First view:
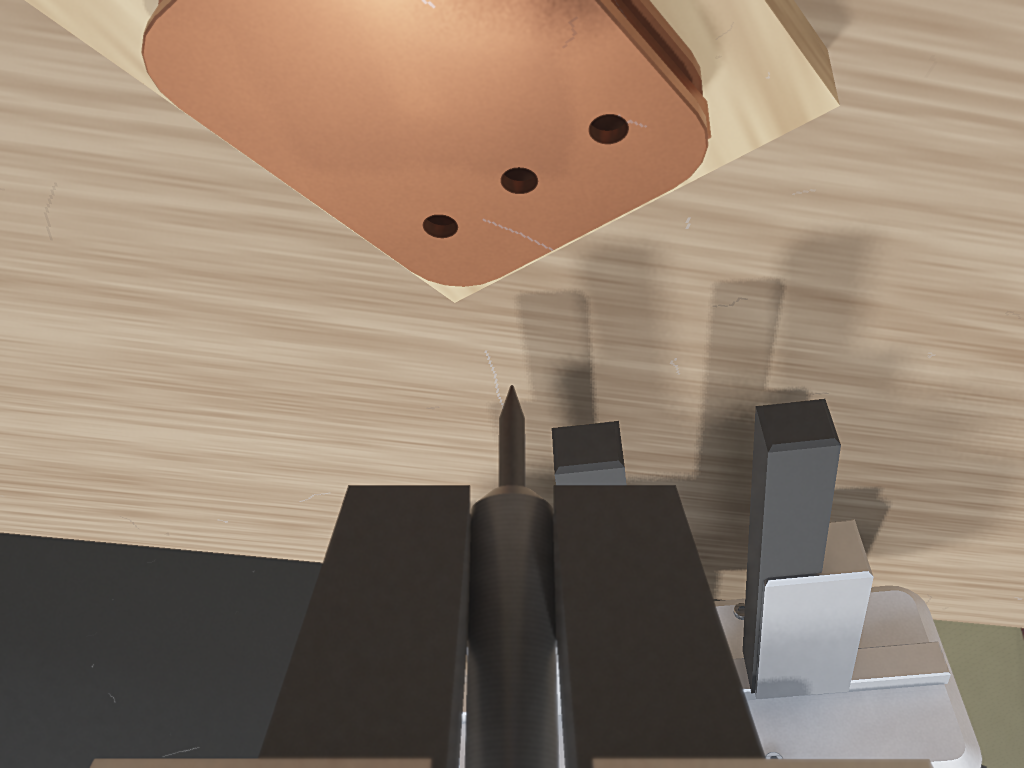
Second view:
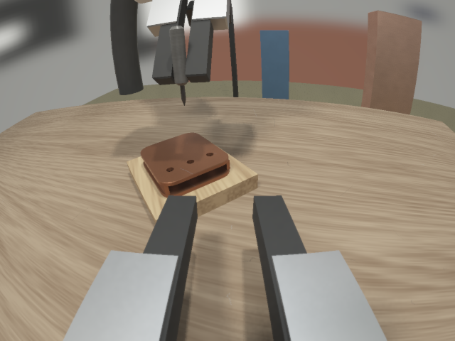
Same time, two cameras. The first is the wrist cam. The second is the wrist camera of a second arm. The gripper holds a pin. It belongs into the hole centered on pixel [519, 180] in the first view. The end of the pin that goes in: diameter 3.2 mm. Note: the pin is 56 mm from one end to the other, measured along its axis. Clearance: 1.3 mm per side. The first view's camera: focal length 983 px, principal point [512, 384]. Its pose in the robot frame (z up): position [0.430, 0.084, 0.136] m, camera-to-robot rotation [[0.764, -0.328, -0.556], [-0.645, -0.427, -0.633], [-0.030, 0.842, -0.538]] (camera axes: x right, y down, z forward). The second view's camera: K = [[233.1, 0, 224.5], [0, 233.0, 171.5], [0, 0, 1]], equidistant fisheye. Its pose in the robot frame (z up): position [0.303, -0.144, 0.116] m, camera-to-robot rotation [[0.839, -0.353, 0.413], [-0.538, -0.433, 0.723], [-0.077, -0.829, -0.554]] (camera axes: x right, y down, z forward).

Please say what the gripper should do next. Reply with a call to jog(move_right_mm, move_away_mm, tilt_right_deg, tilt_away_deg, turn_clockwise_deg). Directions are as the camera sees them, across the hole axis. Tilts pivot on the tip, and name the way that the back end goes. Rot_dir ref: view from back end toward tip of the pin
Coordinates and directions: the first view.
jog(0.0, 6.6, -2, 0, 0)
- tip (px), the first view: [512, 386]
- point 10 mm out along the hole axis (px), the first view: [517, 229]
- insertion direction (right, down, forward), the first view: [0.03, -0.84, 0.54]
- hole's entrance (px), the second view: [190, 161]
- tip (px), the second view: [184, 105]
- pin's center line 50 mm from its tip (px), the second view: [177, 34]
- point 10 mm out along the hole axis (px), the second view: [188, 150]
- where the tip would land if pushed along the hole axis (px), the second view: [192, 157]
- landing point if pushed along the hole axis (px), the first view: [520, 149]
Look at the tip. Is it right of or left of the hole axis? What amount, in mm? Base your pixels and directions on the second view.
right, 2.3 mm
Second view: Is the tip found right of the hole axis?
yes
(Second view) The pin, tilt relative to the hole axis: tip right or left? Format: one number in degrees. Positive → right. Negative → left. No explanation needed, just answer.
-2
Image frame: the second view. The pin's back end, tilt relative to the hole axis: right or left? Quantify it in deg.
right, 2°
